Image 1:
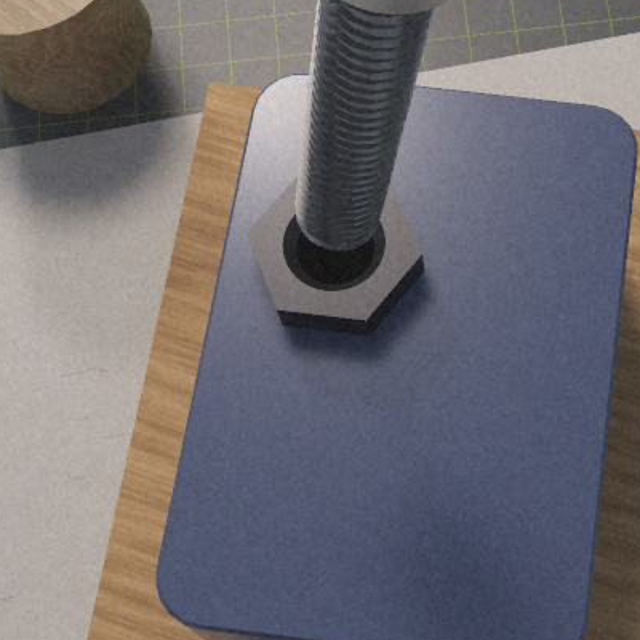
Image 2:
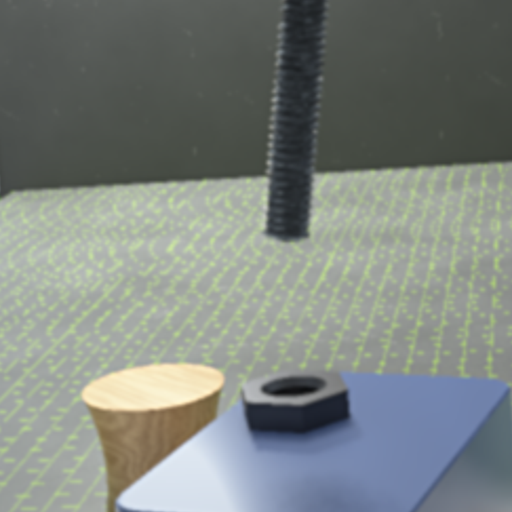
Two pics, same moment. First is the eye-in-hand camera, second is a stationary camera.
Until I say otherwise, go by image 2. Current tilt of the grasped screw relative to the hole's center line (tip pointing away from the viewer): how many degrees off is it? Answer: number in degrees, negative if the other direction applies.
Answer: 4

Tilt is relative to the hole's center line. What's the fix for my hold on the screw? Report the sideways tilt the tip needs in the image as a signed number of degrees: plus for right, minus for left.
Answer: 9°

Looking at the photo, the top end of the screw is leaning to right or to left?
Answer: right

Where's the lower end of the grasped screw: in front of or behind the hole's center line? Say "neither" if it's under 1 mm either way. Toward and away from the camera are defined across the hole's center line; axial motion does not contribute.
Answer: In front

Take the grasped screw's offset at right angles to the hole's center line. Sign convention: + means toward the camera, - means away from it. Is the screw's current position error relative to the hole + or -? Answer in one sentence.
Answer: The error is +.
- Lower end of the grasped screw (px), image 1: [337, 212]
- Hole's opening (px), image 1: [334, 243]
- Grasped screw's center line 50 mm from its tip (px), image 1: [372, 22]
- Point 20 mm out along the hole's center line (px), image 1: [320, 191]
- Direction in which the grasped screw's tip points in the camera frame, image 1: [-0.17, 0.31, 0.94]
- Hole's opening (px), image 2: [293, 386]
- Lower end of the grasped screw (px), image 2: [285, 236]
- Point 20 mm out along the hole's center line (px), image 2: [287, 310]
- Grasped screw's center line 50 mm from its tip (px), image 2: [302, 35]
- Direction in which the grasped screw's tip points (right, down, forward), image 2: [-0.08, 0.99, 0.15]
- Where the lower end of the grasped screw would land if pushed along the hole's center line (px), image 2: [300, 404]
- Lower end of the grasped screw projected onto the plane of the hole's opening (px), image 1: [365, 321]

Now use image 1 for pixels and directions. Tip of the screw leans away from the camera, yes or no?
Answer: Yes
